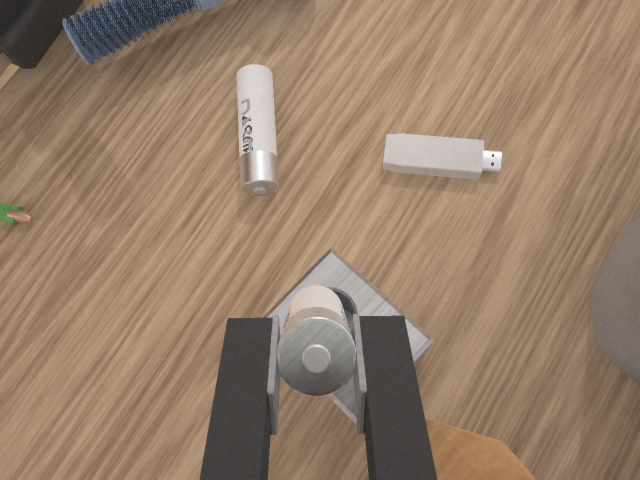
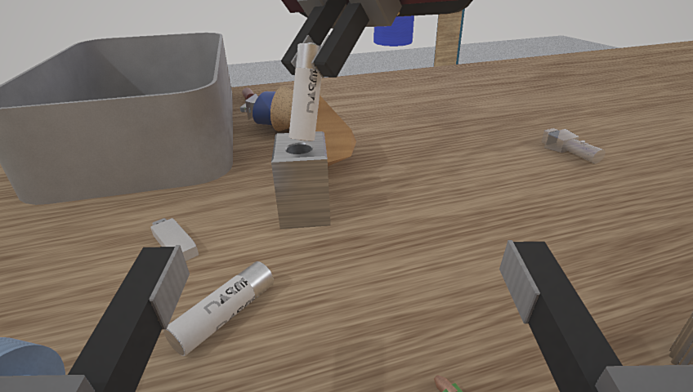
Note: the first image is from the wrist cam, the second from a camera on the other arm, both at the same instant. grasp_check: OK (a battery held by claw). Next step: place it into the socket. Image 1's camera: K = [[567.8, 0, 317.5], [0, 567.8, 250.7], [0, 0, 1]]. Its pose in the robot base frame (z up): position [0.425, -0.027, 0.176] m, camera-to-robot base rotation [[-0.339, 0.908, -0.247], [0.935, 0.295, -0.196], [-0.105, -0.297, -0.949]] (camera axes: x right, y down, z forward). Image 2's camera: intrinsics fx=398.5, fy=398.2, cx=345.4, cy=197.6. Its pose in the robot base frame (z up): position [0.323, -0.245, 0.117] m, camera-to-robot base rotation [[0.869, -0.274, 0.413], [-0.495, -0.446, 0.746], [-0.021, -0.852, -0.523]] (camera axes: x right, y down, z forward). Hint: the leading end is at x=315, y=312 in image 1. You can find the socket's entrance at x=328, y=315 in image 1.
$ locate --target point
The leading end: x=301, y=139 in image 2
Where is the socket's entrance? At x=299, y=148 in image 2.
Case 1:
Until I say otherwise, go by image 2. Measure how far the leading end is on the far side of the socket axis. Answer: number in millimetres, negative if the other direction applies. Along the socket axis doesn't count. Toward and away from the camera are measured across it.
-2.0
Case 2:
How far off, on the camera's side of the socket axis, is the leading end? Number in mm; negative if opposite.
2.0
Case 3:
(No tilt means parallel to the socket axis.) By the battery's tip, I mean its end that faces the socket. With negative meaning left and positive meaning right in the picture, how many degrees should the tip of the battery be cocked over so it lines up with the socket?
11°
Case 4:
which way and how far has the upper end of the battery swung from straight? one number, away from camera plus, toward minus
+19°
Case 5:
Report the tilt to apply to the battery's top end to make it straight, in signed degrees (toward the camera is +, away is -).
+19°
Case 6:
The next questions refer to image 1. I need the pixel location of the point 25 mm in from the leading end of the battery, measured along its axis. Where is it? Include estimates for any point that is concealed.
x=316, y=330
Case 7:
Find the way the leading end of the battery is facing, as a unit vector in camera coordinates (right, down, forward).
[-0.01, -0.05, 1.00]
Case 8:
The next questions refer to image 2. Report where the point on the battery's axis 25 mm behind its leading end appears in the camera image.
x=306, y=93
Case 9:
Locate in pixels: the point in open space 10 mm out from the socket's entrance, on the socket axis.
x=297, y=131
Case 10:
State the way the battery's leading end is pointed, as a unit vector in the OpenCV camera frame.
[-0.13, 0.97, 0.20]
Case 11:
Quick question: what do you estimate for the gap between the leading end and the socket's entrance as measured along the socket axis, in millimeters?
6.1
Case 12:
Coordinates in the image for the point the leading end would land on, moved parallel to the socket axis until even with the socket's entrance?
x=302, y=149
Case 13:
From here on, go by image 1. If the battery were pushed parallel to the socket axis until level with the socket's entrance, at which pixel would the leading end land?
x=318, y=316
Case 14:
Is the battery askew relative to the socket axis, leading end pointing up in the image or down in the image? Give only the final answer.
up
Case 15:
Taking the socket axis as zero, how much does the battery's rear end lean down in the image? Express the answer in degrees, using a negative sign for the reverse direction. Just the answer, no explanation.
20
